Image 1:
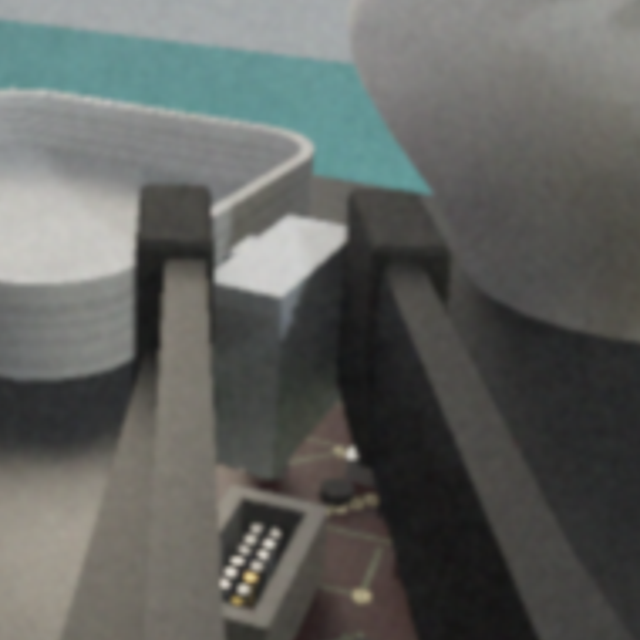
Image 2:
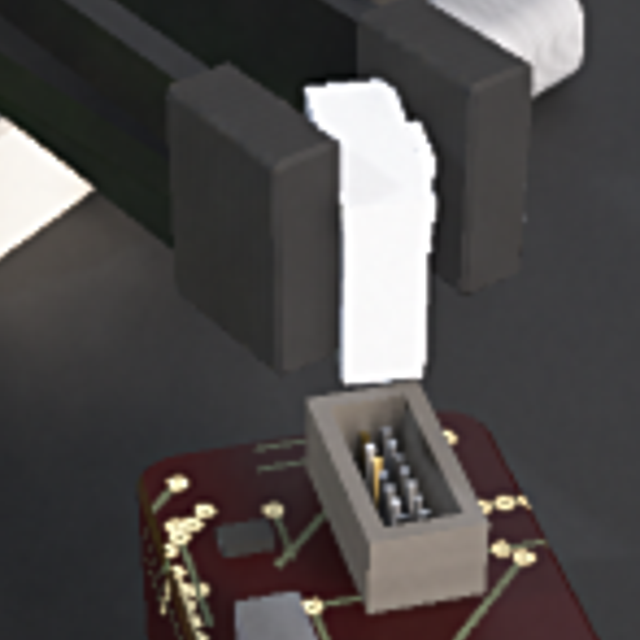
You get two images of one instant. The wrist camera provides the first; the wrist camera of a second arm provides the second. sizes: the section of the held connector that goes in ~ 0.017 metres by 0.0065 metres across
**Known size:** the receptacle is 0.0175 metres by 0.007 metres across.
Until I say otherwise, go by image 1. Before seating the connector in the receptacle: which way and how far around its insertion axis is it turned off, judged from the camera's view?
clockwise 6°

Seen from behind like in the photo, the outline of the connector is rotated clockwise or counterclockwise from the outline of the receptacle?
clockwise

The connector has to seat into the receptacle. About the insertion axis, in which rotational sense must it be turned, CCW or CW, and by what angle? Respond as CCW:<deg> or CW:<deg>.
CCW:6

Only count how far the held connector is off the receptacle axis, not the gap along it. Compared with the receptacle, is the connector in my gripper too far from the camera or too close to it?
It's too close to the camera.

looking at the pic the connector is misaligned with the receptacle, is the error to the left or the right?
to the right

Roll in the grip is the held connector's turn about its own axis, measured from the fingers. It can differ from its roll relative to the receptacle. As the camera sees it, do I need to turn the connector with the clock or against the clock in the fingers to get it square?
against

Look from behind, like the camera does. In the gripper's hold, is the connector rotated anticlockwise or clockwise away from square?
It's rotated clockwise by 27 degrees.

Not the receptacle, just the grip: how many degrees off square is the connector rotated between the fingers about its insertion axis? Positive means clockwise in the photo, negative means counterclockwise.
27°
